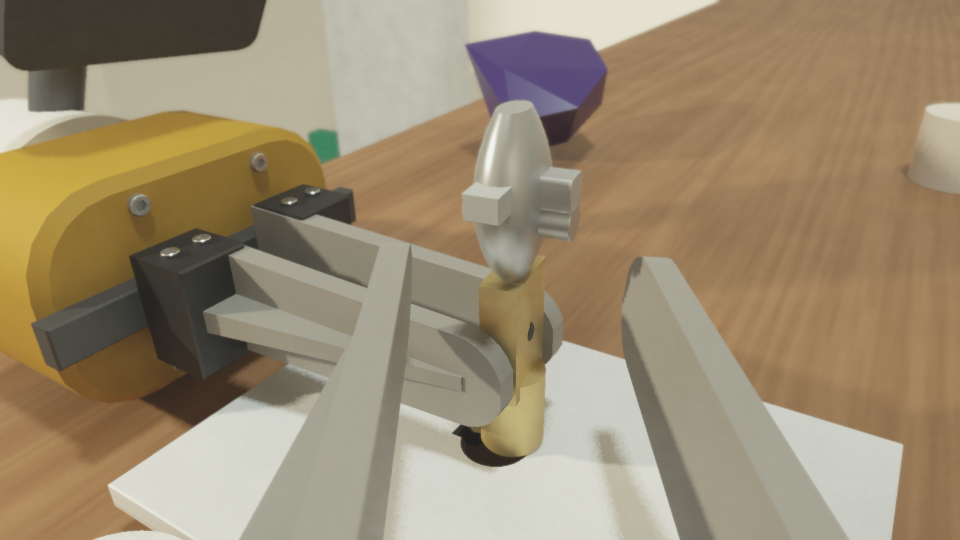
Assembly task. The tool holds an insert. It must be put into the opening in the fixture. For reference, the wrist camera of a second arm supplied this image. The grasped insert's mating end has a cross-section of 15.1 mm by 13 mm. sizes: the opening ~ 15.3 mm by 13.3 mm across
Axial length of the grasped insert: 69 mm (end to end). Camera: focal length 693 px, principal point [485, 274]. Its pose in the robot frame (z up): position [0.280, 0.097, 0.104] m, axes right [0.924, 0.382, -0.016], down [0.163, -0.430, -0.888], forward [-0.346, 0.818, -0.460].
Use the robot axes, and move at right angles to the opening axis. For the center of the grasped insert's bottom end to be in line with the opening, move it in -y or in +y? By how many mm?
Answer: -y, 2.5 mm
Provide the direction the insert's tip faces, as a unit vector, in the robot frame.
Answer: [-0.01, 0.00, -1.00]
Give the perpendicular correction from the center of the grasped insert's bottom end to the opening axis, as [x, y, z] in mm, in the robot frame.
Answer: [-2.6, -2.5, 0.0]
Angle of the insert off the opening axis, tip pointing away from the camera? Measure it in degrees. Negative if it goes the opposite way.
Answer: 0
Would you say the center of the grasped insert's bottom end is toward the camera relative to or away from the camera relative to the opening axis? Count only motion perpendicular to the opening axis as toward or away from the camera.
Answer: away
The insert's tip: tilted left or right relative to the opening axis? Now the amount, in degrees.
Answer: 0°
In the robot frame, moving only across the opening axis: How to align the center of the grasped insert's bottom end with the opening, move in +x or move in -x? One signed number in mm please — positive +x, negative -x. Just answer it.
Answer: -2.6
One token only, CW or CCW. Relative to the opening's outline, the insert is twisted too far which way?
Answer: CCW
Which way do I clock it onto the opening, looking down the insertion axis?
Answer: Clockwise
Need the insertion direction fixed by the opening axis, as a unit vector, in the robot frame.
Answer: [0.00, 0.00, -1.00]
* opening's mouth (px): [496, 441]
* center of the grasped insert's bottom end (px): [512, 436]
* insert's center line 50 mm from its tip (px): [513, 213]
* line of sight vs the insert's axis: 49°
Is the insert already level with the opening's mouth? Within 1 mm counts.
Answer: yes
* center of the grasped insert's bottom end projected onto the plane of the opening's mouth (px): [512, 437]
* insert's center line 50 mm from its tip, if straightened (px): [512, 213]
